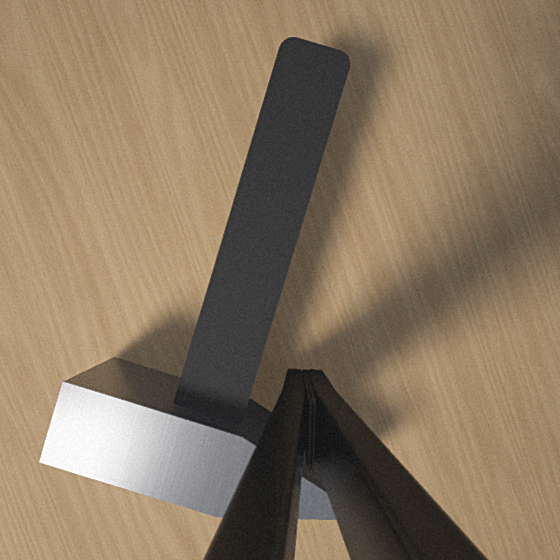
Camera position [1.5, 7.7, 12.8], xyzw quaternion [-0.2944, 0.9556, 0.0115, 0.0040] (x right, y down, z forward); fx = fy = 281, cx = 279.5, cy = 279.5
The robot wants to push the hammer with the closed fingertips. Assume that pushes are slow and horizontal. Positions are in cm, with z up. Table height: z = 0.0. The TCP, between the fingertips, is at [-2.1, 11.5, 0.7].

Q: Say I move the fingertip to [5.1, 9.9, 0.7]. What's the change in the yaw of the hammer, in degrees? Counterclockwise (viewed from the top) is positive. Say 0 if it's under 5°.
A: 41
